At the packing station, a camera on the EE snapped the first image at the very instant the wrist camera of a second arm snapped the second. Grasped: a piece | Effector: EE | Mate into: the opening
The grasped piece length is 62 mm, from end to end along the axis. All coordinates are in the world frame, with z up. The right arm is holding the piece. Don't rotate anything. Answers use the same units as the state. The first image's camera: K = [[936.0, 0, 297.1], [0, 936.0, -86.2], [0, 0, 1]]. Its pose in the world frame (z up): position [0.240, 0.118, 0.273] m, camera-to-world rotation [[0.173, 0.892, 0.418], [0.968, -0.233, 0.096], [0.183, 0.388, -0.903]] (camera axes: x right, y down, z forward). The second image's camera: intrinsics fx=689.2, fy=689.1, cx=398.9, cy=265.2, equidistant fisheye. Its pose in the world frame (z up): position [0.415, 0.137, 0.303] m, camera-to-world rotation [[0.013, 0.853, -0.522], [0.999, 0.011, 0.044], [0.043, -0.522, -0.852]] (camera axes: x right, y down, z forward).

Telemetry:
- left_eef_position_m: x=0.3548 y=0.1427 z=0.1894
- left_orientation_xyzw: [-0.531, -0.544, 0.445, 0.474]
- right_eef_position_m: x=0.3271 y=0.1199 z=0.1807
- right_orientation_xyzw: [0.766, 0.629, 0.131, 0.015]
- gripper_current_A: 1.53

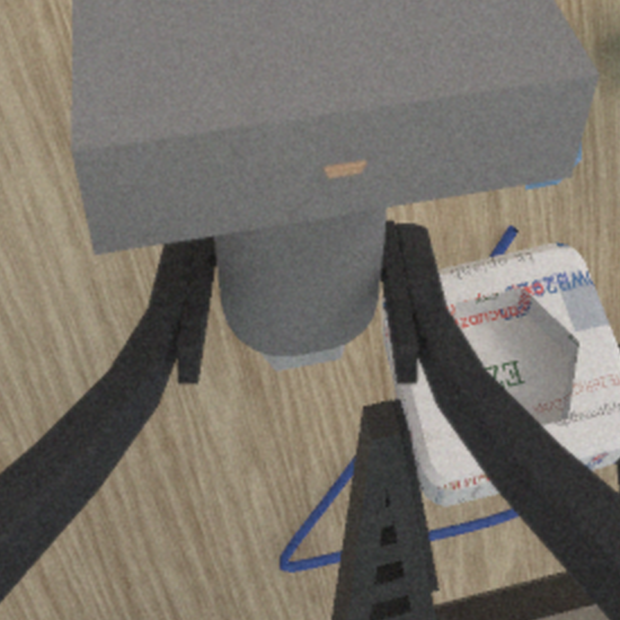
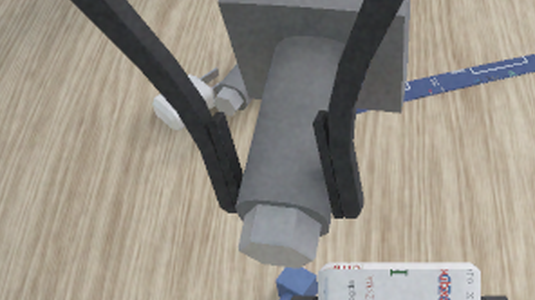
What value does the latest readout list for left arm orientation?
[-0.531, -0.544, 0.445, 0.474]

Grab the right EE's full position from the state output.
x=0.3271 y=0.1199 z=0.1807

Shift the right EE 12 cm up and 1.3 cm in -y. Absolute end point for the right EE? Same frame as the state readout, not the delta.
x=0.3271 y=0.1069 z=0.3007
